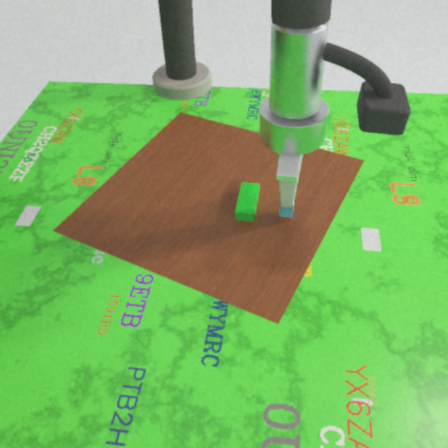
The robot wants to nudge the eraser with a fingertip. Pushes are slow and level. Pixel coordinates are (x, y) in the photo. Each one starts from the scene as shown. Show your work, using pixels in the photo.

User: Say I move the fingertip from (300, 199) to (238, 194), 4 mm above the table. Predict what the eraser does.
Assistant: Center of mass: (247, 201)
Looking along the push, its line passes 12 mm right of the center of mass.
Pushing on the right turns it counterclockwise.
Answer: It slides, and turns counterclockwise by about 50° (seen from above).

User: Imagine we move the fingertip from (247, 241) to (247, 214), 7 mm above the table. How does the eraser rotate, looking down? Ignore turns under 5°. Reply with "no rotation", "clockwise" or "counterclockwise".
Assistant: Center of mass: (247, 201)
The line of the push goes through the center of mass.
That leaves almost no lever to turn it.
Answer: no rotation

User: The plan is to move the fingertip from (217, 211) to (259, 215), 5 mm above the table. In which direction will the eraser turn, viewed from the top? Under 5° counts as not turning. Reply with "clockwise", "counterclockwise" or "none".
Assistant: Center of mass: (247, 201)
Looking along the push, its line passes 20 mm right of the center of mass.
Pushing on the right turns it counterclockwise.
Answer: counterclockwise

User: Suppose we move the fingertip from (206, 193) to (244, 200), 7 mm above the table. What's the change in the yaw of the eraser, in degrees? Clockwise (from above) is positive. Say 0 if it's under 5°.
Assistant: Center of mass: (247, 201)
The line of the push goes through the center of mass.
That leaves almost no lever to turn it.
Answer: 0

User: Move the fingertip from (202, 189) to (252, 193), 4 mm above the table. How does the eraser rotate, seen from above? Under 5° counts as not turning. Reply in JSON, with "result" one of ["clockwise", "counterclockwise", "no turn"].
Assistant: Center of mass: (247, 201)
Looking along the push, its line passes 15 mm left of the center of mass.
Pushing on the left turns it clockwise.
Answer: {"result": "clockwise"}

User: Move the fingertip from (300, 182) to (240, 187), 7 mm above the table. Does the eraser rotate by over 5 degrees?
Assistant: Center of mass: (247, 201)
Looking along the push, its line passes 22 mm right of the center of mass.
Pushing on the right turns it counterclockwise.
Answer: Yes.
